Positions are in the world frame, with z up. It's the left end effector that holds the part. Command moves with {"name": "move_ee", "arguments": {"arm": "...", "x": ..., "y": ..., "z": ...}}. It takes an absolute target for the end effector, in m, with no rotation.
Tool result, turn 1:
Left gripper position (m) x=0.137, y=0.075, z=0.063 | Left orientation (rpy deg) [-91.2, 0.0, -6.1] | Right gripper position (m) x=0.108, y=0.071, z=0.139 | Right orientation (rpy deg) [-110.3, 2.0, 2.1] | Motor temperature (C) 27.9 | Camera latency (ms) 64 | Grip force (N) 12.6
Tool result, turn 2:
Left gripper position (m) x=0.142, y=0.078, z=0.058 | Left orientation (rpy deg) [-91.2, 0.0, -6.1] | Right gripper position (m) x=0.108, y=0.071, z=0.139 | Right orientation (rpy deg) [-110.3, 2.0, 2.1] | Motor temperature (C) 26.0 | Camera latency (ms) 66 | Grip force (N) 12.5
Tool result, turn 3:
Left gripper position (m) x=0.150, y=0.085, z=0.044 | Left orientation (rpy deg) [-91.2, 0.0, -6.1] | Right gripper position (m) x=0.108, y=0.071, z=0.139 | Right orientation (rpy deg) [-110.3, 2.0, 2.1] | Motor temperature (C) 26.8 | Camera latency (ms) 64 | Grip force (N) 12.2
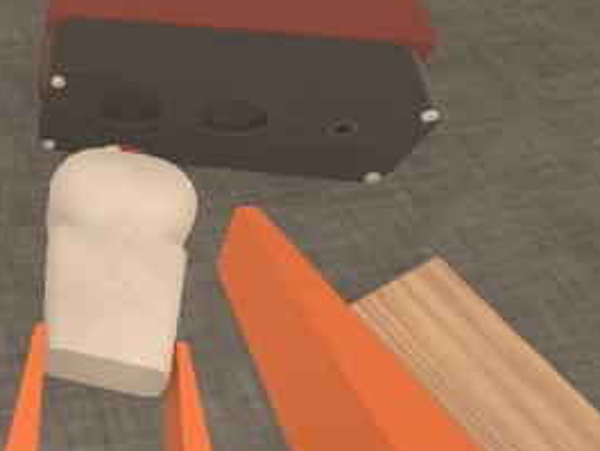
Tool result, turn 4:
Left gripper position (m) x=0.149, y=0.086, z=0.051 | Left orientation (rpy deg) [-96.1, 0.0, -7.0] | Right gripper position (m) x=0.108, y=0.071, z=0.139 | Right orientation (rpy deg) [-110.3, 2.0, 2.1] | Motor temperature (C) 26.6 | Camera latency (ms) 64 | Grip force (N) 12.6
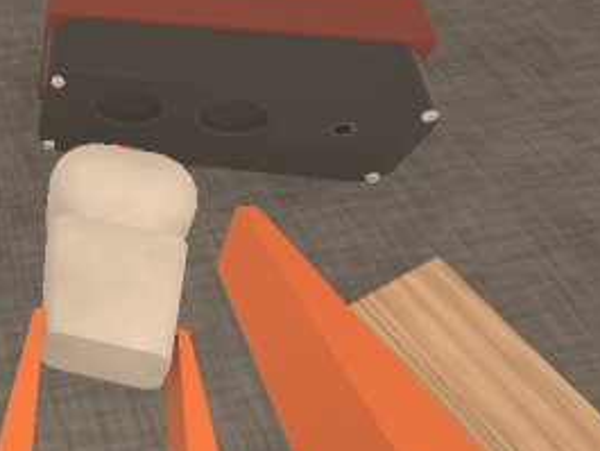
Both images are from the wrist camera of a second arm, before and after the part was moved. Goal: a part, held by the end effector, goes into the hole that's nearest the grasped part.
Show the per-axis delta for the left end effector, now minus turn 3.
x=-0.001, y=0.001, z=0.007

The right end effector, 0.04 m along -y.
{"name": "move_ee", "arguments": {"arm": "right", "x": 0.108, "y": 0.031, "z": 0.139}}
